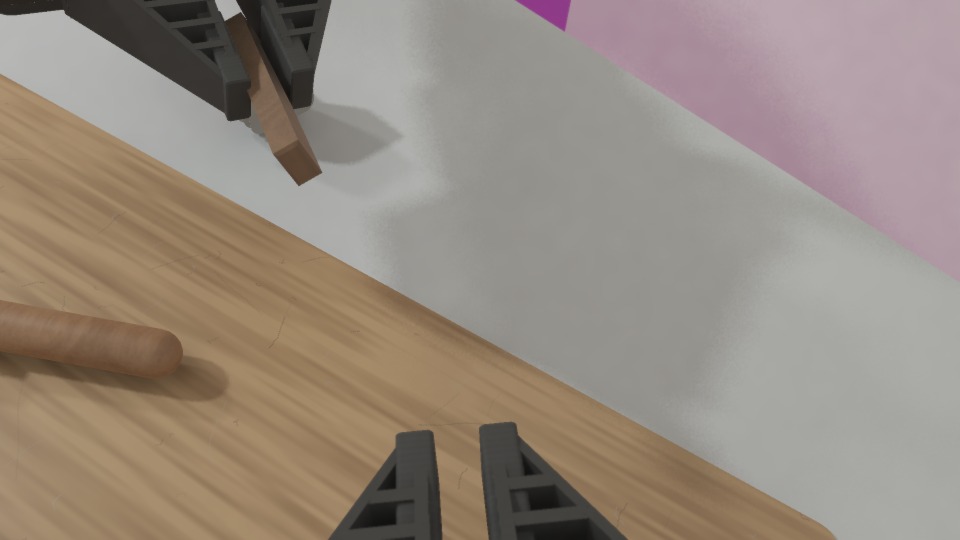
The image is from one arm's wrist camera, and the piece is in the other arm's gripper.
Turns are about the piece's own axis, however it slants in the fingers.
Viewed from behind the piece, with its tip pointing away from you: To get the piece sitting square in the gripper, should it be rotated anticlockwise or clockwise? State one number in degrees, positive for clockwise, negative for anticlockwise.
-27
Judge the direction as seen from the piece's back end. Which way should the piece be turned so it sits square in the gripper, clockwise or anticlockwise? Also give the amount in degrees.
anticlockwise, 27 deg
